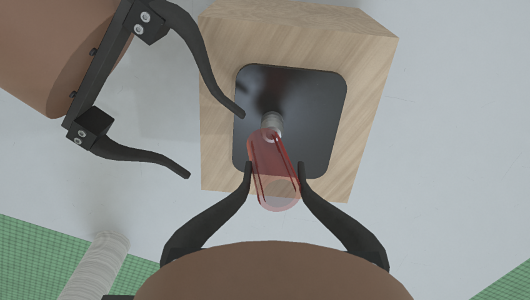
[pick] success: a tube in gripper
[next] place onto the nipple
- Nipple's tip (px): (271, 134)
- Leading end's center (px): (263, 143)
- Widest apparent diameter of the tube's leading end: 35 px
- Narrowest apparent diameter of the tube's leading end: 31 px
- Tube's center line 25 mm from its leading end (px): (270, 163)
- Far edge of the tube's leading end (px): (263, 159)
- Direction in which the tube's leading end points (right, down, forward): [-0.15, -0.47, 0.87]
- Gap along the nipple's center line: 13 mm
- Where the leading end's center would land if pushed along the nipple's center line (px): (264, 133)

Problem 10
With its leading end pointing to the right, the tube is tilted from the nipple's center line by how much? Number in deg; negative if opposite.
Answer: -10

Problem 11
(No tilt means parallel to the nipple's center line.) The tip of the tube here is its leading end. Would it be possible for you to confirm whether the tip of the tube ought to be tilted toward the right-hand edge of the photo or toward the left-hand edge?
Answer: It ought to be tilted toward the right-hand edge.

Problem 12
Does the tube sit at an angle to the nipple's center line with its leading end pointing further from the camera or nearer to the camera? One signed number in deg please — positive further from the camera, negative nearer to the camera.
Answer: +5

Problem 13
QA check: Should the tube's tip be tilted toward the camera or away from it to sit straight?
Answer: The tip should be tilted 5° toward the camera.

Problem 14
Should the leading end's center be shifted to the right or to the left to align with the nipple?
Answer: Right
